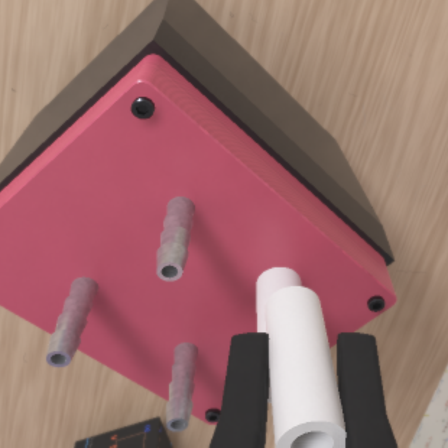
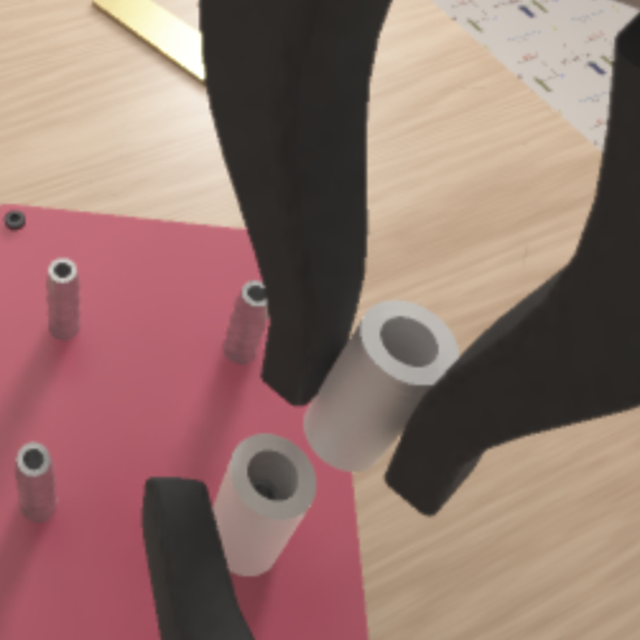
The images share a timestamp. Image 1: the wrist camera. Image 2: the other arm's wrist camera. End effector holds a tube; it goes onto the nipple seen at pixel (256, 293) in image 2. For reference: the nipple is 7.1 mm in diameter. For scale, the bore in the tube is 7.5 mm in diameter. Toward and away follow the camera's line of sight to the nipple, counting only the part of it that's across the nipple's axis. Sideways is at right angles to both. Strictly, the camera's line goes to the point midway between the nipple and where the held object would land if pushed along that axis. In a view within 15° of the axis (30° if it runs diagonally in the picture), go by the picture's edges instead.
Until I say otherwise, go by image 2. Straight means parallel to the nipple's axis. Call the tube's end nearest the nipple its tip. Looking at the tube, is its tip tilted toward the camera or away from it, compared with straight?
toward

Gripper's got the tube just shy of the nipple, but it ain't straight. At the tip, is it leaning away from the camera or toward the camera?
Toward

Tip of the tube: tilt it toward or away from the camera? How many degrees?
Away, 2°

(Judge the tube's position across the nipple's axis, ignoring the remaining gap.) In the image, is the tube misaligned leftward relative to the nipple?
No

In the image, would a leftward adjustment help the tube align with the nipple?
Yes

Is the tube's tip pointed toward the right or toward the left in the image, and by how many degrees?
Toward the left, 2°

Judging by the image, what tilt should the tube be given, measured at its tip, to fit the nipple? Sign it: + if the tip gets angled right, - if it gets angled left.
2°

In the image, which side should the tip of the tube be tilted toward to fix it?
Right

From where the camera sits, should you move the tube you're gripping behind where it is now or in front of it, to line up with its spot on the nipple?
Behind
